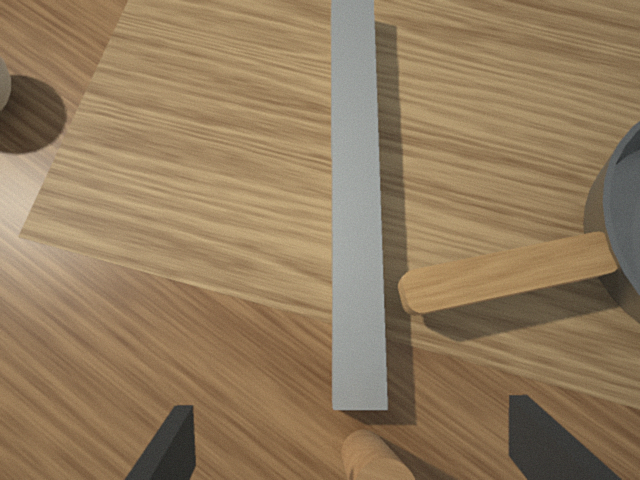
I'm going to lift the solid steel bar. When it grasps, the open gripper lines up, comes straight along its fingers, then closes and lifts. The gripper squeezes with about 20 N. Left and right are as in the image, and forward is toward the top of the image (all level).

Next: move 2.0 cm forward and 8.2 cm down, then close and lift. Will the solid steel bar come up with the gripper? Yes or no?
No

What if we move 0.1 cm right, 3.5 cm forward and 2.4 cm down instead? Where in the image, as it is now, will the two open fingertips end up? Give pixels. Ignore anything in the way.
(221, 319) and (473, 312)

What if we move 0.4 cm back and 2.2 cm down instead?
(211, 437) and (482, 428)

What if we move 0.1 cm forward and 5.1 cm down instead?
(228, 412) and (456, 405)

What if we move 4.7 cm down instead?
(226, 416) and (459, 409)
